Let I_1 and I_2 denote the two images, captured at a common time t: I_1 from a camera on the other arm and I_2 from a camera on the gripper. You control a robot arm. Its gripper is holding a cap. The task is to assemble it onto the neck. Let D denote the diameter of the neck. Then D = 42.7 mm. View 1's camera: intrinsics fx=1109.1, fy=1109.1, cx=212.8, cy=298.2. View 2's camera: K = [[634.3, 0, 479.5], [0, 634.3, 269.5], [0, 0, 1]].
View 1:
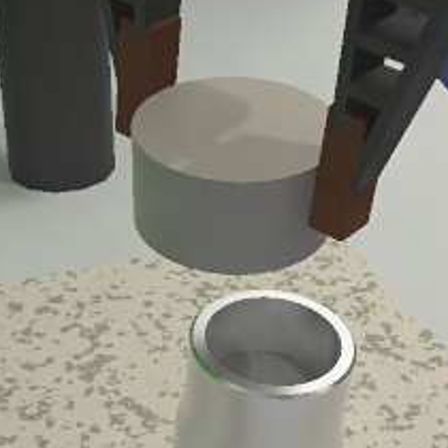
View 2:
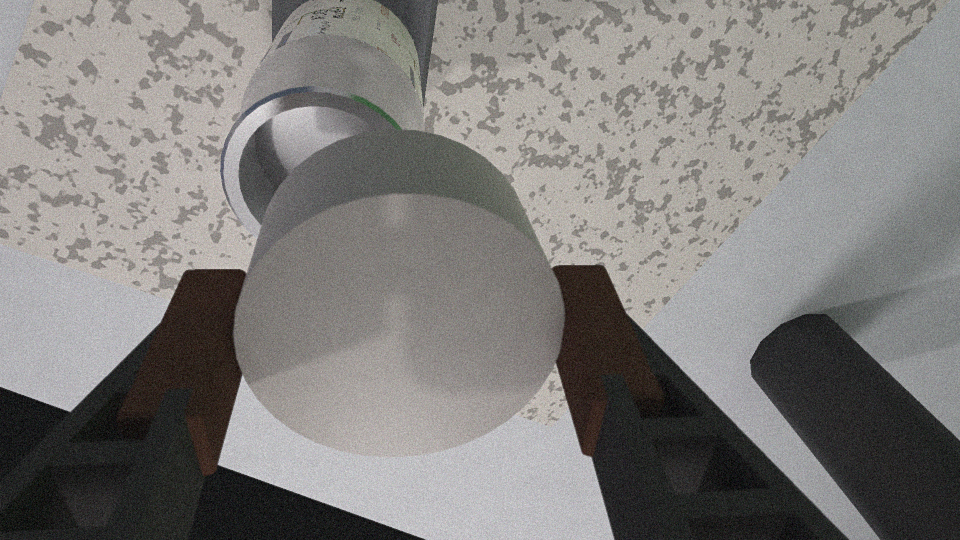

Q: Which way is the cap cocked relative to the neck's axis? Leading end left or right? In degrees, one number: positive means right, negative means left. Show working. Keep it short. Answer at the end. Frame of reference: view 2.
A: Leading end at (399, 257)
20 mm back along its center line: (404, 322)
If it were straight, that would be at (399, 327)
The difference has a component of 4.3 px right
At about 6.46 px/mm, that's 4.3 / 6.46 = 0.7 mm
Its tail end leans asin(0.7 / 20) = 2° that way, so its leading end points left
Answer: -2

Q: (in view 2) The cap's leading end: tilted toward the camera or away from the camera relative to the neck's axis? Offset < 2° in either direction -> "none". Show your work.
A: If it were straight, the cap would be seen about 33° from end-on
It's seen about 30° from end-on
Its tail end leans 33 - 30 = 3° toward the camera, so its leading end points away from the camera
Answer: Away

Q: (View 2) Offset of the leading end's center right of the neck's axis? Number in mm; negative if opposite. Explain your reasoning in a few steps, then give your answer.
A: Leading end at (399, 257), neck at (323, 184)
Gap along the axis ≈ 29.8 mm
Pushed straight on, it lands at (398, 183)
Its miss has a component of 75.2 px right
Scale that way ≈ 4.67 px/mm
Offset = 75.2 / 4.67 = 16.1 mm
Answer: +16.1

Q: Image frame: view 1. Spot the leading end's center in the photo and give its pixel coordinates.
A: (232, 216)

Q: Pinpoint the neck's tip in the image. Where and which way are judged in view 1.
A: (273, 339)

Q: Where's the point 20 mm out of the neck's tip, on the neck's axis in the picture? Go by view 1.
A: (282, 276)

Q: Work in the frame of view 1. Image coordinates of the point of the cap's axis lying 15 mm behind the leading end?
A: (235, 163)

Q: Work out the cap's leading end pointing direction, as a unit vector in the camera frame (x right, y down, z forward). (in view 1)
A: [-0.03, 0.78, 0.62]

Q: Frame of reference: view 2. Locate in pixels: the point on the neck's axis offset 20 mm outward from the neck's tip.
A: (312, 231)

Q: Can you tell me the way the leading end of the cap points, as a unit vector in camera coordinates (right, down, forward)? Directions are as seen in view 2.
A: [-0.15, -0.52, 0.84]

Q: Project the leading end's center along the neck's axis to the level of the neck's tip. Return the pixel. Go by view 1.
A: (222, 311)

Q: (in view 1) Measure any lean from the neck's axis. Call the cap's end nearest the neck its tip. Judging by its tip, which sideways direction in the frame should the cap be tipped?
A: Left
